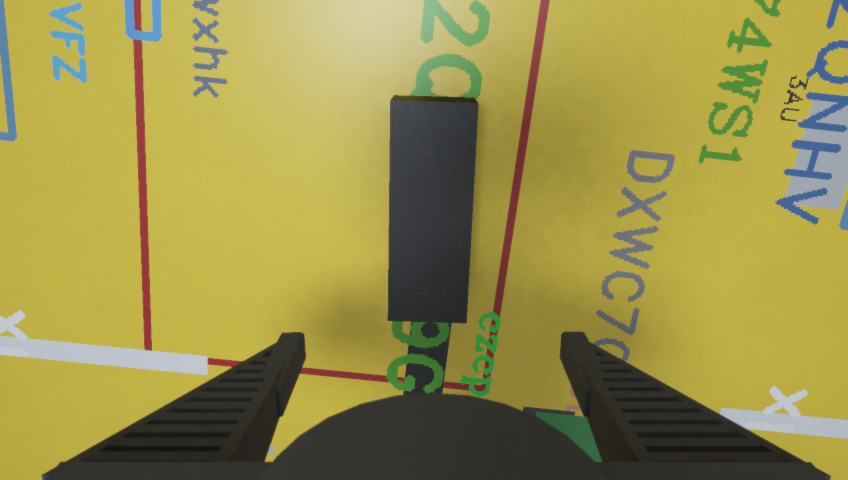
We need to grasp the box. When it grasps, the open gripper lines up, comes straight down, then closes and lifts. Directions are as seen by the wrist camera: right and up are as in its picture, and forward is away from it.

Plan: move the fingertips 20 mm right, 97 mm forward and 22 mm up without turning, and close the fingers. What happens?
A finger hits the box on the way in.

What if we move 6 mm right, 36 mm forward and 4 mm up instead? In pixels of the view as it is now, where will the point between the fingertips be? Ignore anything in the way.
[449, 312]

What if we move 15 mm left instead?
[375, 345]
